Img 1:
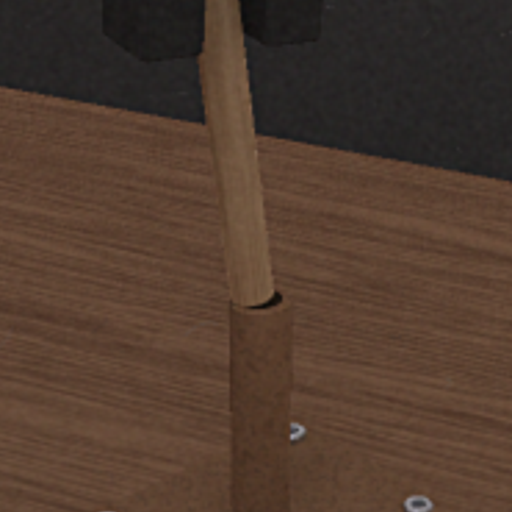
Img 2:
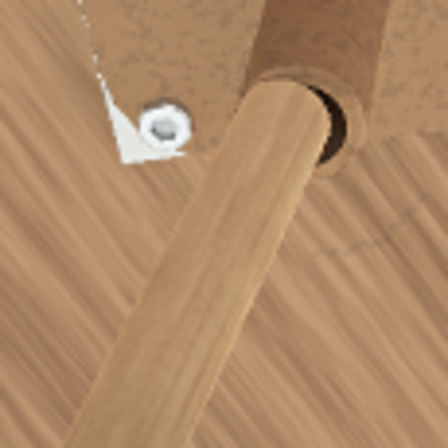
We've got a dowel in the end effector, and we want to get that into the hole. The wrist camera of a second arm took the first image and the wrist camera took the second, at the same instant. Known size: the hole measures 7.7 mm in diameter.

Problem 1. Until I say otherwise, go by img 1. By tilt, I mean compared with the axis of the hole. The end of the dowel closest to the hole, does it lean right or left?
It leans right.
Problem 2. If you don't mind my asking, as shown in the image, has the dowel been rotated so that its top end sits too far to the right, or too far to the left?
Its top end sits 6° too far to the left.
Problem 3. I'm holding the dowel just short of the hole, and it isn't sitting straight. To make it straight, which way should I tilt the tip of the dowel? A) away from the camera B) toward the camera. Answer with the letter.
B
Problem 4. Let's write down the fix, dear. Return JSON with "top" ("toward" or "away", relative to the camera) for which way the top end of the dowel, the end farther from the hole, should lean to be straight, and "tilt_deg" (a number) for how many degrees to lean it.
{"top": "away", "tilt_deg": 8}
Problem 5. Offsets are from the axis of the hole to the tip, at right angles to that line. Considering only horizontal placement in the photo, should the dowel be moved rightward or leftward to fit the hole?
It should be moved rightward.
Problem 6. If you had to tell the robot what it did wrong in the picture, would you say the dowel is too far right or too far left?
I'd say it's too far left.
